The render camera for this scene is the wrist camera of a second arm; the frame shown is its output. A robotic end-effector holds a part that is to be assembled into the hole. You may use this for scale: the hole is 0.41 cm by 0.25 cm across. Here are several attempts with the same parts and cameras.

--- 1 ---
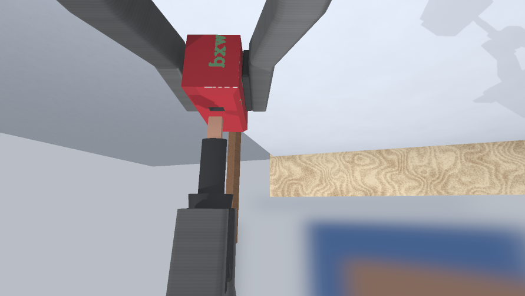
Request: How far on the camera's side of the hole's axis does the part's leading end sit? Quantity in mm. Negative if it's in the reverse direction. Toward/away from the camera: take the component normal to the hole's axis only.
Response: 0.0
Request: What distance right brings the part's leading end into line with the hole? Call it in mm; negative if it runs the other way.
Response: 0.0
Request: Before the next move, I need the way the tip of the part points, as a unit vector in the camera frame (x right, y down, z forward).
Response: [0.00, -0.97, 0.26]

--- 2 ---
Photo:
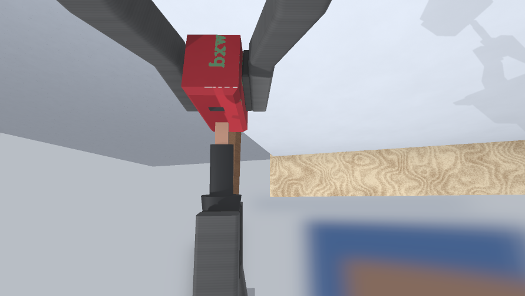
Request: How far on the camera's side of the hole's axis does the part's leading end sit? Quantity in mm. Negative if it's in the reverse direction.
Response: -2.6
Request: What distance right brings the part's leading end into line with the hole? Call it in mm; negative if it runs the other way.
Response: -1.8
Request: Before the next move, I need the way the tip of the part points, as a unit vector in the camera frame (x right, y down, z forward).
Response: [0.00, -1.00, 0.09]

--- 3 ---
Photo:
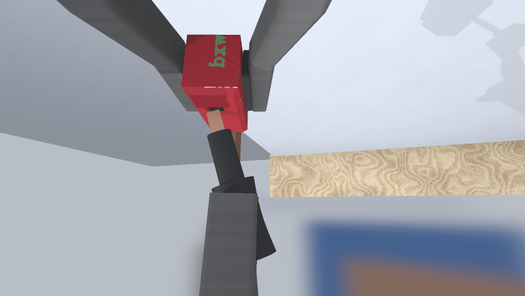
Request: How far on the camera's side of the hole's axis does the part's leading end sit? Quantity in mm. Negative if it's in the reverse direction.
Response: -0.9
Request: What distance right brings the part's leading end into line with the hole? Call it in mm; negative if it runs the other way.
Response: 0.8
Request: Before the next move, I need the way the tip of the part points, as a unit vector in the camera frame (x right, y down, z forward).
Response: [-0.30, -0.92, 0.26]

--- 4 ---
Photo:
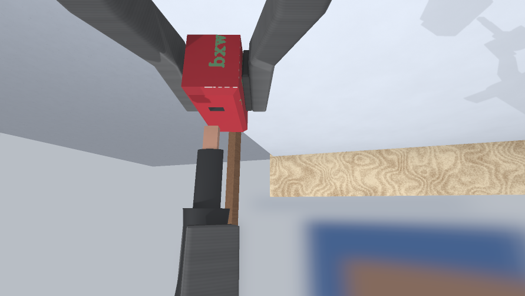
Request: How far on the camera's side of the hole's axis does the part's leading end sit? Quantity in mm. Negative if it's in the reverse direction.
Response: 1.8
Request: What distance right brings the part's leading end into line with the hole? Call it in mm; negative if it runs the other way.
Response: 0.8
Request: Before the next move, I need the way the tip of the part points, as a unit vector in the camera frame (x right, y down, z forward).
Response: [0.00, -0.97, 0.26]

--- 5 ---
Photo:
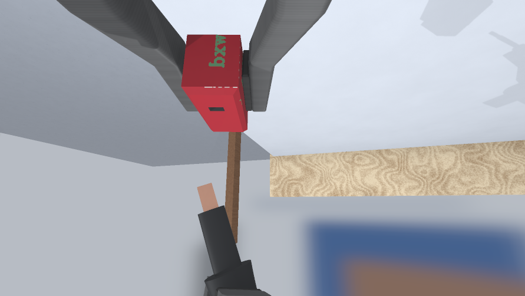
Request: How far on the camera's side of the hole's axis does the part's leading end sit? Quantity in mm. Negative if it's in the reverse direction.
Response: -0.5
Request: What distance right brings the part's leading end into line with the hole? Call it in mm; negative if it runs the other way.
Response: 1.8
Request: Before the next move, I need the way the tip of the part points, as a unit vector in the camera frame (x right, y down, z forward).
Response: [-0.34, -0.91, 0.24]

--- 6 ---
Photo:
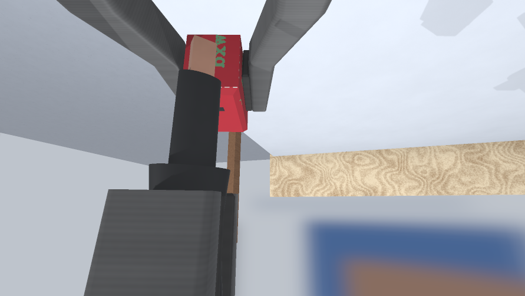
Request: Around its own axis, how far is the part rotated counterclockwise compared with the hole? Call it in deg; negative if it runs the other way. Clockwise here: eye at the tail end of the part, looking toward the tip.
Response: -31.8
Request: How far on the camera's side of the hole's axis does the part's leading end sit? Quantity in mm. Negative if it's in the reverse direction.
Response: 25.8
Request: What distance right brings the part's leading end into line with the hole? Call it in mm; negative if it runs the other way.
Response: 3.4
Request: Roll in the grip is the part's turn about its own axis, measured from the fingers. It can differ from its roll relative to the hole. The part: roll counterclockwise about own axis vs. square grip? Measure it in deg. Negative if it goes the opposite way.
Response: -31.8
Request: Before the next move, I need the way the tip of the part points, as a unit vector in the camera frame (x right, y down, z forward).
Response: [0.02, -0.97, 0.23]

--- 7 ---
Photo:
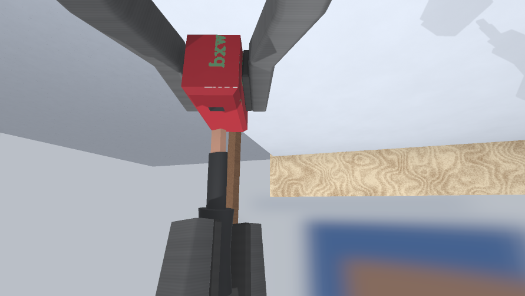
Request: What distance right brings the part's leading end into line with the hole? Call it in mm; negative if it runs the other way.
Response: -1.0
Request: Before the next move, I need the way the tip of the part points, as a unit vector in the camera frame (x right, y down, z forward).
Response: [0.00, -0.98, 0.18]

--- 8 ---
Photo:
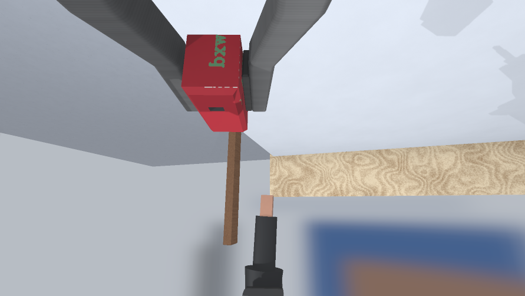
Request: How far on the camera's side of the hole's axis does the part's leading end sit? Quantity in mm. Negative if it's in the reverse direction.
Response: -12.0
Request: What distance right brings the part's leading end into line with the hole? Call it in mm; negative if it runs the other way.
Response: -15.3
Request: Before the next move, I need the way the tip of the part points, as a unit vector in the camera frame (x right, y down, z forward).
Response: [0.05, -0.96, 0.26]
